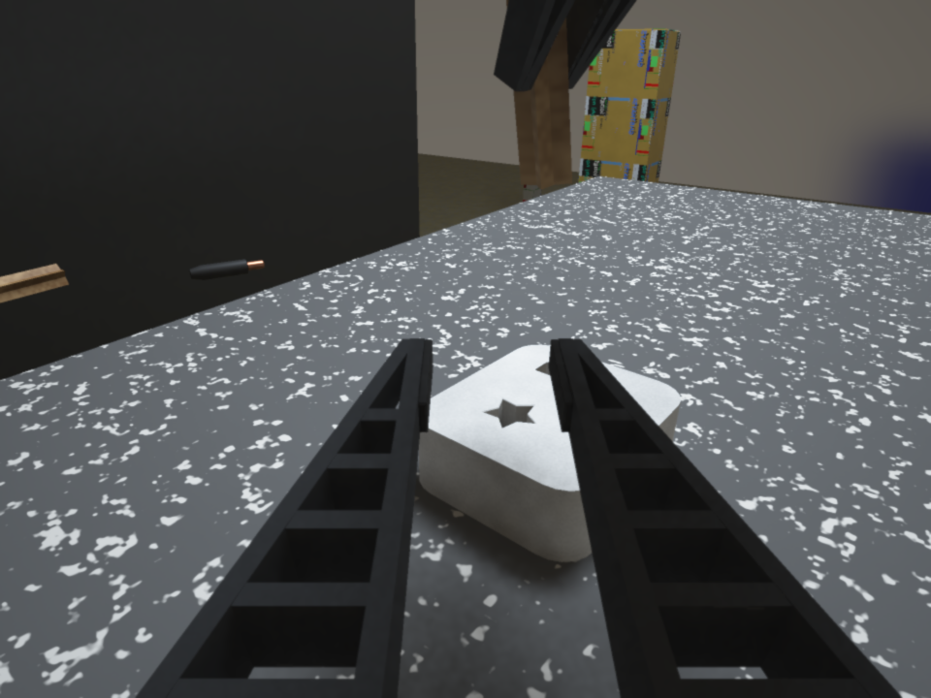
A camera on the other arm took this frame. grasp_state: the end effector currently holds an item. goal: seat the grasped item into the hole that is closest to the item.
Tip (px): [548, 181]
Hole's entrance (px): [511, 412]
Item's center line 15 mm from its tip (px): [545, 123]
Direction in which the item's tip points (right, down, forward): [0.13, 0.86, 0.50]
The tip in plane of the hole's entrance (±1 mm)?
No
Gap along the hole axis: 73.1 mm
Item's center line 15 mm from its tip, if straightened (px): [552, 122]
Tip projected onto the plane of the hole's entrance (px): [531, 411]
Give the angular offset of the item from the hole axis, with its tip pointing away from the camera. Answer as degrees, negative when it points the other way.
5
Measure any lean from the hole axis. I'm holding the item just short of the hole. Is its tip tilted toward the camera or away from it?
Away from the camera.
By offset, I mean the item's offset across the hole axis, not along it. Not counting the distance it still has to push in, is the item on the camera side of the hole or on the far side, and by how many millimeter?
On the far side, 1.5 mm.
